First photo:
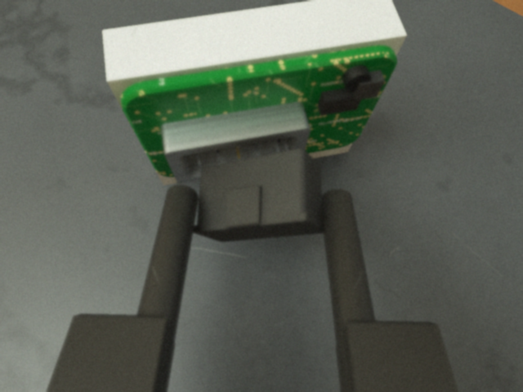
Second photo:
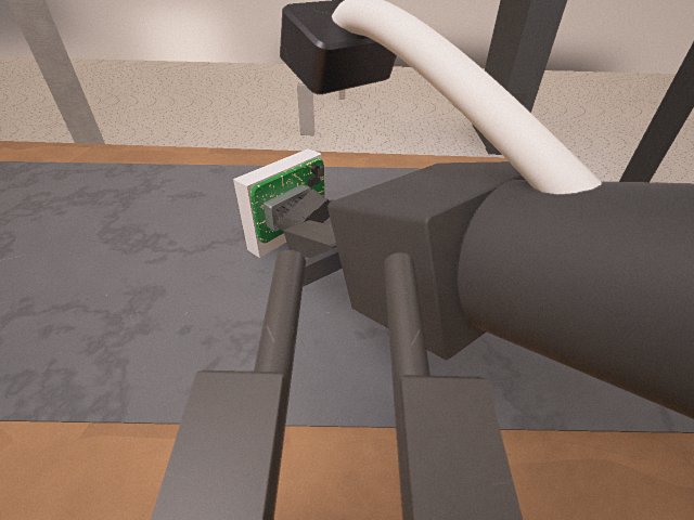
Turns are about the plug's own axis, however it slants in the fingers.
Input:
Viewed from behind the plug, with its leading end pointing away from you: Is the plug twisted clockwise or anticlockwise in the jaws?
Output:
Anticlockwise
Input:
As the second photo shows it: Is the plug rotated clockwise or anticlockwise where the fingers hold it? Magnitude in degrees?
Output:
29° anticlockwise
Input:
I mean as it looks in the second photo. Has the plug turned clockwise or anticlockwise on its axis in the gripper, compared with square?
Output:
Anticlockwise
